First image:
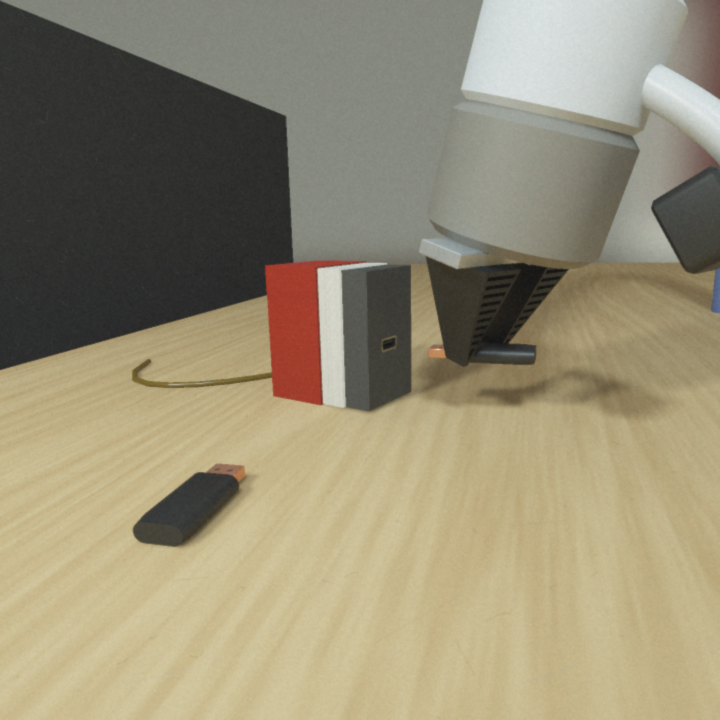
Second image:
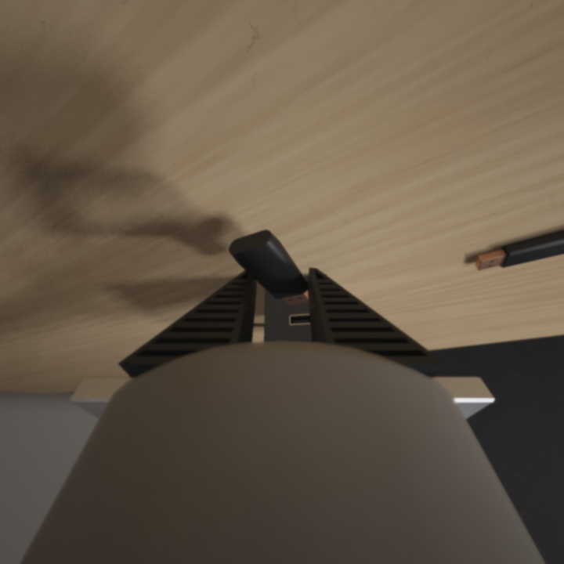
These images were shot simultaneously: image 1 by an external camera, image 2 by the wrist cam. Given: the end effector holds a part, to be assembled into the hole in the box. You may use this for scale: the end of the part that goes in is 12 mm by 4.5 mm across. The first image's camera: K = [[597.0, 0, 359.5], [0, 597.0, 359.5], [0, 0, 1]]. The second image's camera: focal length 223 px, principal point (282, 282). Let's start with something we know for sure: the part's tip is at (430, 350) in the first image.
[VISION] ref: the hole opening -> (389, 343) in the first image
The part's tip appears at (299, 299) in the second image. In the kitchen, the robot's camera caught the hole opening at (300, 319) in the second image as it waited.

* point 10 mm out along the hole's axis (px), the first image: (405, 345)
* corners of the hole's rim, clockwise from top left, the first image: (382, 341), (395, 337), (395, 346), (382, 350)
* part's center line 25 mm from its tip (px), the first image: (481, 352)
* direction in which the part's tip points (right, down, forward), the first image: [-0.94, -0.04, 0.34]
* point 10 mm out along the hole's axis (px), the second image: (299, 313)
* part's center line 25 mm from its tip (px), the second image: (279, 276)
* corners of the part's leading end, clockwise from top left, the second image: (288, 297), (309, 293), (310, 301), (288, 305)
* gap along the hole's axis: 25.3 mm
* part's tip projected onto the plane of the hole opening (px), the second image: (302, 317)
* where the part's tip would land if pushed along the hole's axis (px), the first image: (388, 345)
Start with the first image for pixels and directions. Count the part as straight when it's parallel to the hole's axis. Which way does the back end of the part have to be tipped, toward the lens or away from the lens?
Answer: Toward the lens
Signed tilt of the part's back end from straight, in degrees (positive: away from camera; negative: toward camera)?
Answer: +15°
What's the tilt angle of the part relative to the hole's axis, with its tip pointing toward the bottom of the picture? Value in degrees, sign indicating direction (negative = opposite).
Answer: 4
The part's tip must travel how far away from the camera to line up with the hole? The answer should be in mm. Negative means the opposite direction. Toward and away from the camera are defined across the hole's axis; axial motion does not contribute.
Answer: 0.8
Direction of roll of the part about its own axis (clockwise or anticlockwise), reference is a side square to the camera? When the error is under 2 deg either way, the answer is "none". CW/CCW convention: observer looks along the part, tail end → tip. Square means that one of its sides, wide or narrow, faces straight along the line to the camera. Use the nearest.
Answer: anticlockwise
